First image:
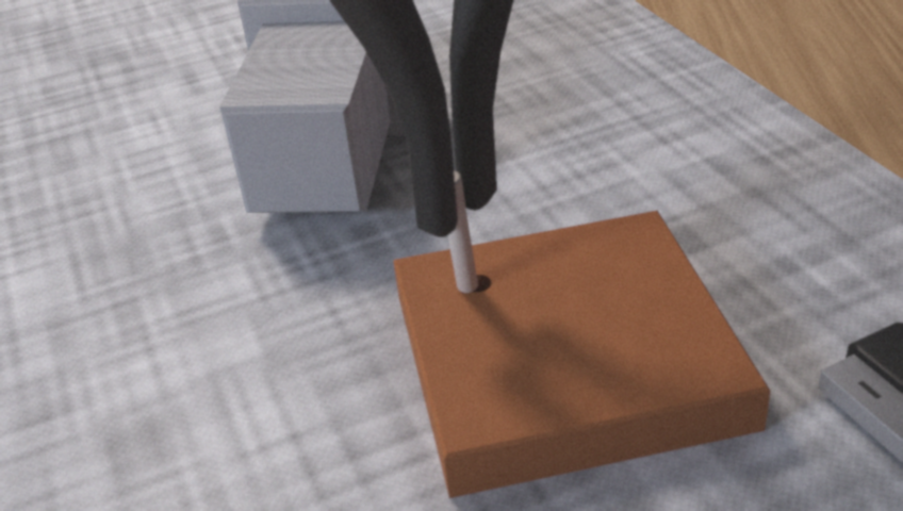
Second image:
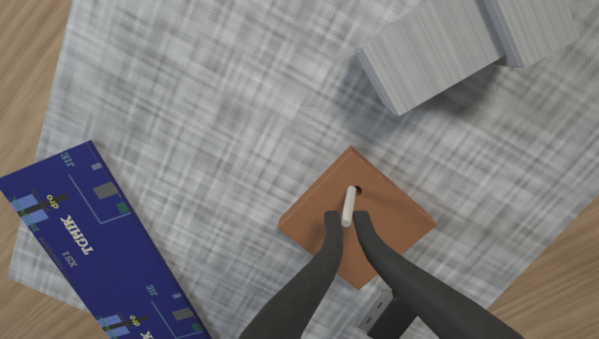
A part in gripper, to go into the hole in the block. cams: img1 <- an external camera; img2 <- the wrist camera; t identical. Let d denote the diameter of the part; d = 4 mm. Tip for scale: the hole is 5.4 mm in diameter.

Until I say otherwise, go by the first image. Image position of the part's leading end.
(467, 285)
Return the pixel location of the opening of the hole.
(477, 283)
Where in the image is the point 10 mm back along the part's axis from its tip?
(461, 250)
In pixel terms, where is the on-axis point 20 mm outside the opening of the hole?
(470, 198)
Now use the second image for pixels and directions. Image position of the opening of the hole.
(356, 191)
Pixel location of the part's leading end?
(351, 189)
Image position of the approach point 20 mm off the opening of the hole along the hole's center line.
(360, 210)
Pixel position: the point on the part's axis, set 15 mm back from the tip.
(349, 205)
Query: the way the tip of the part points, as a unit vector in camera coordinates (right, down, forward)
[0.22, -0.40, 0.89]
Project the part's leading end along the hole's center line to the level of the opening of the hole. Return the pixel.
(351, 189)
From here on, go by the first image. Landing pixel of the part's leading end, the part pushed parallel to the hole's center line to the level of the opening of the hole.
(467, 287)
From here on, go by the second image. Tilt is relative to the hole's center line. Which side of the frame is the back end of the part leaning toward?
Left
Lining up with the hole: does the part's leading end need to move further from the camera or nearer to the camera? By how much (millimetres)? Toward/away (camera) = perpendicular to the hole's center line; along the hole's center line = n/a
1.3 mm further
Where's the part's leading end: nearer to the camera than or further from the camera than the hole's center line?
Nearer
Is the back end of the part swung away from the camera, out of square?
Yes
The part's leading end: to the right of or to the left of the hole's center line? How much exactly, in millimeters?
1.7 mm left
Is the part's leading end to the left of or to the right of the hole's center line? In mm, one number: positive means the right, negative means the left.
-1.7
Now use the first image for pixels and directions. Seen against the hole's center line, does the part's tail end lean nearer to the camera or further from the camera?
Nearer
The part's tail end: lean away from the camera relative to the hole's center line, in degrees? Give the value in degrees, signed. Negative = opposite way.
-9
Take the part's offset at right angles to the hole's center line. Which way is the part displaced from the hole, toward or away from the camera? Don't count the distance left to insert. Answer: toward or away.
toward
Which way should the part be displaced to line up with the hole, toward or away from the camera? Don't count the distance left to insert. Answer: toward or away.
away
